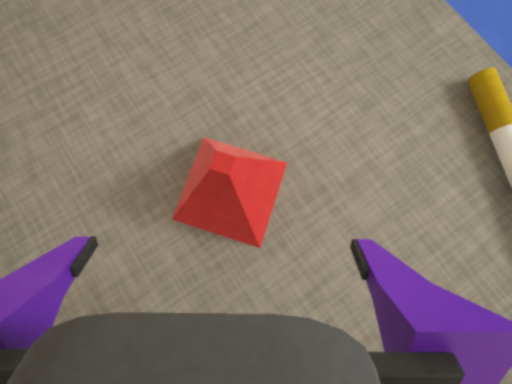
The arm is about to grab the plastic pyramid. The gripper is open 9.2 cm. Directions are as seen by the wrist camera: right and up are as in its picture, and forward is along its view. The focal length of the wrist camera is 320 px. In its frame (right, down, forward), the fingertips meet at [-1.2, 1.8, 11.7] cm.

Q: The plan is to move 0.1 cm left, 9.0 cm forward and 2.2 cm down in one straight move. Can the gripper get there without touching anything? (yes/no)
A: no

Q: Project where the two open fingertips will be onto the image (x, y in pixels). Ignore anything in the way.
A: [165, 253] and [308, 255]

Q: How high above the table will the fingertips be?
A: -1.4 cm
